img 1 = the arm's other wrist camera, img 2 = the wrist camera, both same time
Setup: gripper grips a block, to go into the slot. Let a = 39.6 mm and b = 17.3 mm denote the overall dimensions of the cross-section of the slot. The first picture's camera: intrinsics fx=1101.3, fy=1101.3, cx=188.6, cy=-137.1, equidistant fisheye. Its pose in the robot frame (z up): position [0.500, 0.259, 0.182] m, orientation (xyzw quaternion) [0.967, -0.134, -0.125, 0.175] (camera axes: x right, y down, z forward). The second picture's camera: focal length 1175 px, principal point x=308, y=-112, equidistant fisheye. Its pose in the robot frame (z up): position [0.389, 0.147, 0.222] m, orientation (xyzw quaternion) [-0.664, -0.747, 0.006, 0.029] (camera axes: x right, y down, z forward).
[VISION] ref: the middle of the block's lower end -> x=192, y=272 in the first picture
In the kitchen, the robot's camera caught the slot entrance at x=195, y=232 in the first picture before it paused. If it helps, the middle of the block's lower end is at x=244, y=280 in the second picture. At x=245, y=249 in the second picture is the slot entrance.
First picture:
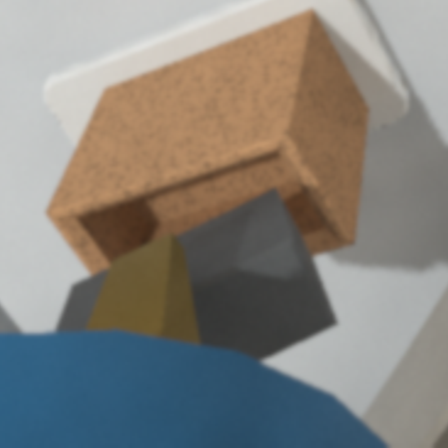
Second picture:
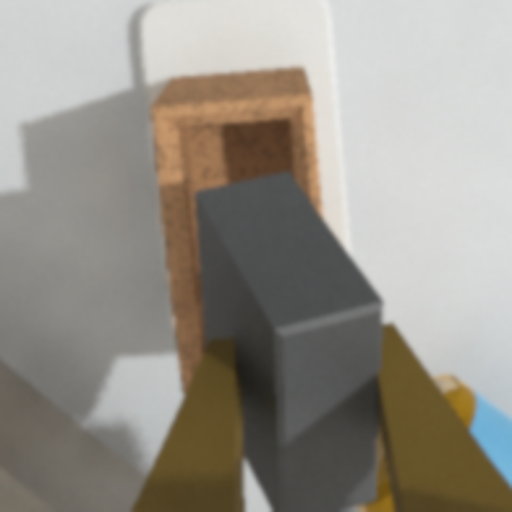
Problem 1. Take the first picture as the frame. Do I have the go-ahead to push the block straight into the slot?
Not yet. Tilt the block's rear end 4° left and 28° to the far side, pivoting on its leading end. Shift the block 1.5 mm left. Then guide it straight in.
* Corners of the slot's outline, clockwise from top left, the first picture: x=72, y=224, x=276, y=159, x=324, y=236, x=123, y=293
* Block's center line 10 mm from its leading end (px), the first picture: x=192, y=291
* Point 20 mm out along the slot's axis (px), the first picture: x=170, y=314
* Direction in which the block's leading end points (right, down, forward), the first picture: [0.01, 0.08, 1.00]
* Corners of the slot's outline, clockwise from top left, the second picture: x=176, y=129, x=290, y=119, x=312, y=363, x=203, y=372
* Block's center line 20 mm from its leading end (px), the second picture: x=294, y=365
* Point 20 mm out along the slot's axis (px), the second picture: x=243, y=286
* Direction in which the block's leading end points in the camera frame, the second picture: [-0.37, -0.30, 0.88]
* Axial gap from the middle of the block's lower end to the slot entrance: 10.7 mm
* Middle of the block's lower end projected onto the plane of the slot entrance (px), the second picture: x=246, y=261
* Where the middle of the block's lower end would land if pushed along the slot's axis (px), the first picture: x=205, y=229
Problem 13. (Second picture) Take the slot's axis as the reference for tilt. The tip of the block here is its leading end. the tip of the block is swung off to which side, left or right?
left
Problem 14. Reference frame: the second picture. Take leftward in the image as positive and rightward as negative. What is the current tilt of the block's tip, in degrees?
21°
